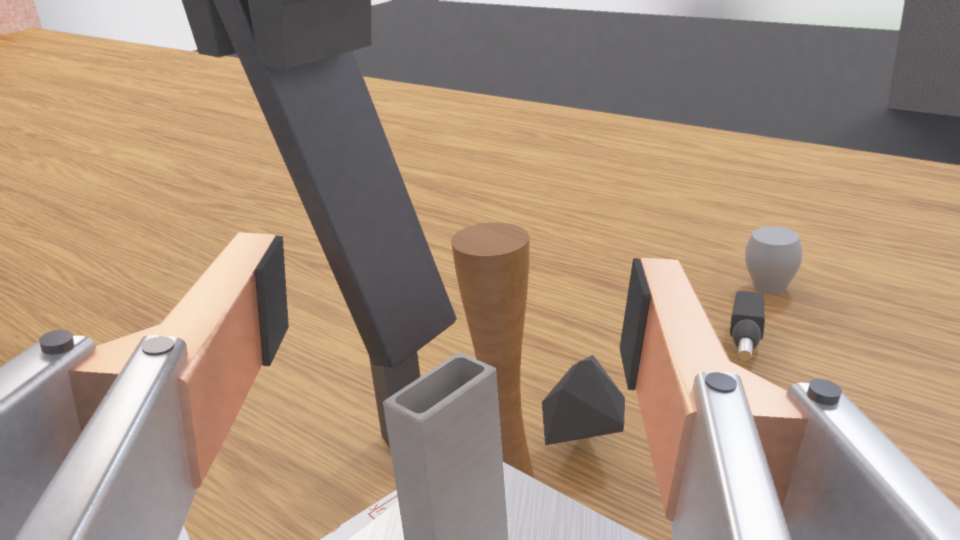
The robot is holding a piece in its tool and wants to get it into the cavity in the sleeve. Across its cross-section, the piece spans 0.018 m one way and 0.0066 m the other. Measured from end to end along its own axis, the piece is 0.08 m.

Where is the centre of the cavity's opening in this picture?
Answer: (440, 383)
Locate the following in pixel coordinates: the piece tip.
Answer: (416, 343)
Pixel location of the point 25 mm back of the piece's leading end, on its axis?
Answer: (368, 225)
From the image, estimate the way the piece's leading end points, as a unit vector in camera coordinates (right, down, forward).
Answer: [0.33, 0.88, 0.34]
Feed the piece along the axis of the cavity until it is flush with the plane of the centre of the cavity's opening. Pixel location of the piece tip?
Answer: (423, 395)
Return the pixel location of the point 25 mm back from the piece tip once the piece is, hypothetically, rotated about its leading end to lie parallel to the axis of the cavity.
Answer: (401, 224)
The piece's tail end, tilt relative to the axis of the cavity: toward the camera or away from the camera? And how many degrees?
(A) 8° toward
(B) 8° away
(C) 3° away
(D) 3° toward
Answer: B
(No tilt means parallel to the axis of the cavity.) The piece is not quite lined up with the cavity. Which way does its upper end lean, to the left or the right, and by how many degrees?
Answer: To the left, 14°
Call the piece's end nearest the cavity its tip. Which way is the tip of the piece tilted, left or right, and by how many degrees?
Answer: Right, 14 degrees
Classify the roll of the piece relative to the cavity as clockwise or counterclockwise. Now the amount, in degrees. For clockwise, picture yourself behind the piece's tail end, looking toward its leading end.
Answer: 0°
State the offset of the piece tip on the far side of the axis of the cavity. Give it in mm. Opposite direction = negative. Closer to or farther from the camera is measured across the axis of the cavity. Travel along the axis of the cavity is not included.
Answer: -3.1
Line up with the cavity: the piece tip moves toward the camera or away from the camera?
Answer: away
